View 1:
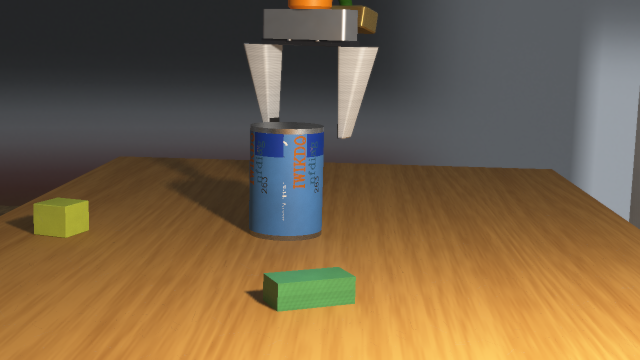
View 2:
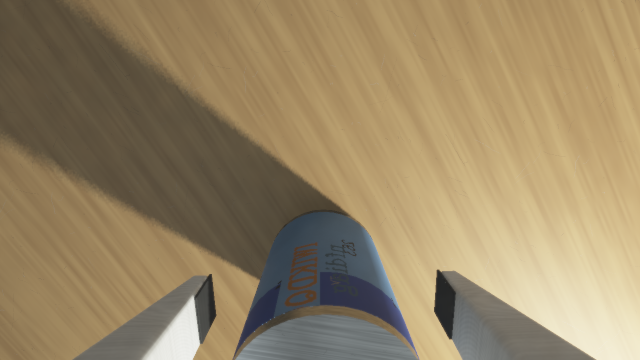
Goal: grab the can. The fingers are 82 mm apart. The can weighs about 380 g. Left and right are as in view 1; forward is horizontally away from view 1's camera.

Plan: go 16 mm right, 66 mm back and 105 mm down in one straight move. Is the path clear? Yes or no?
No
